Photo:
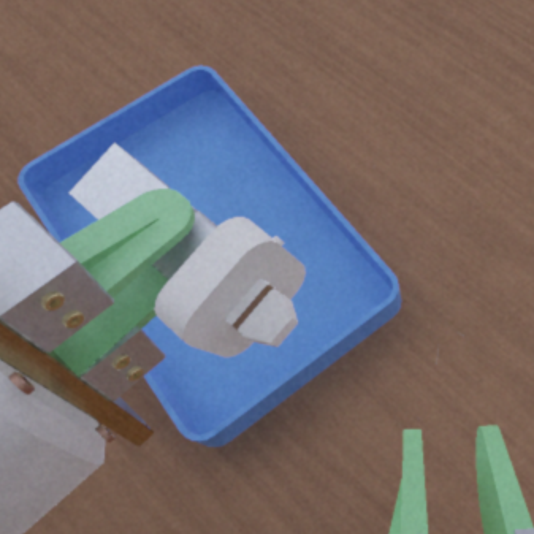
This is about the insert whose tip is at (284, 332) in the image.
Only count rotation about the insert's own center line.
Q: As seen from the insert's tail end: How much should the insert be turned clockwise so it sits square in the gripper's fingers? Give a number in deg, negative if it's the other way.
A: -17.6

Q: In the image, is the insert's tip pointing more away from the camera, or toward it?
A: Toward

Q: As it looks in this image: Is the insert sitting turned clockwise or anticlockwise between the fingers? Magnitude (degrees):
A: Anticlockwise, 17.6°
